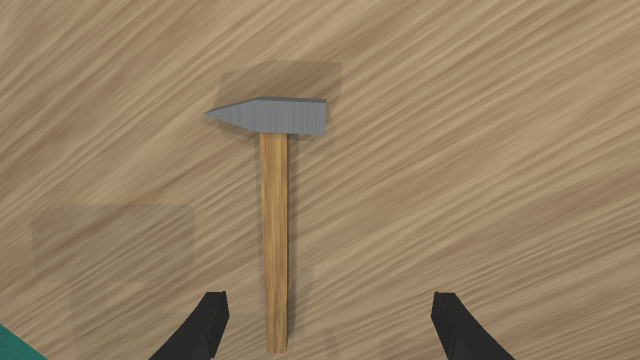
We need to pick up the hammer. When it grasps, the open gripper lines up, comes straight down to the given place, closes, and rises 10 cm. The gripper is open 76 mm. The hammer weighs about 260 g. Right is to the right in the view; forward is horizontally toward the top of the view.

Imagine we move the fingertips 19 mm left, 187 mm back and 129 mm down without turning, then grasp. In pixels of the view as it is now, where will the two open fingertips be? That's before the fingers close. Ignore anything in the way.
(268, 353) and (345, 354)

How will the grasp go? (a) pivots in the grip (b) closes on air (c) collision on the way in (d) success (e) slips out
b

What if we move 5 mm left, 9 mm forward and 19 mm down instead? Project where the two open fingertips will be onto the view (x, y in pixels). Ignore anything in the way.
(226, 253) and (408, 253)

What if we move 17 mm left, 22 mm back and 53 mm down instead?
(229, 263) and (364, 263)
